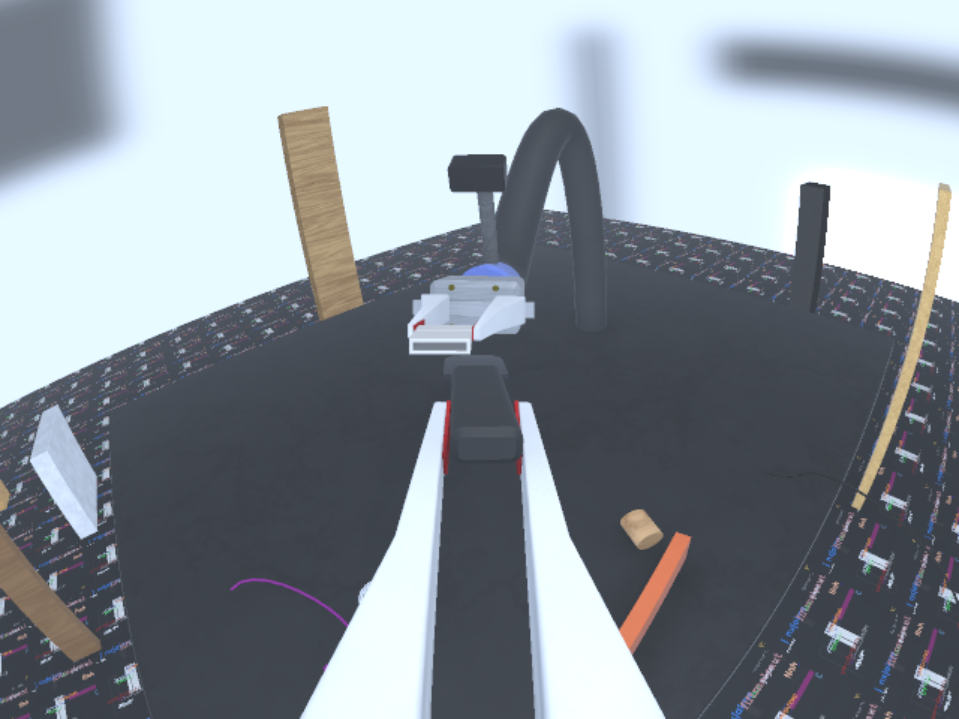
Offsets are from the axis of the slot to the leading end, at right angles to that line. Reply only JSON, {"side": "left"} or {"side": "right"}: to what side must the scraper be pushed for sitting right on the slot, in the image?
{"side": "left"}
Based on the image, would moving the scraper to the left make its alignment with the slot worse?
No
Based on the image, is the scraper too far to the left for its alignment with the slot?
No
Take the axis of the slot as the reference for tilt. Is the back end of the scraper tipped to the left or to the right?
right
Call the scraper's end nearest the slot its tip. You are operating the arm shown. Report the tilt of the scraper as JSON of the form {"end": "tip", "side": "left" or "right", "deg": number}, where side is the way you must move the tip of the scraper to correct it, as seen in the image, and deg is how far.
{"end": "tip", "side": "right", "deg": 3}
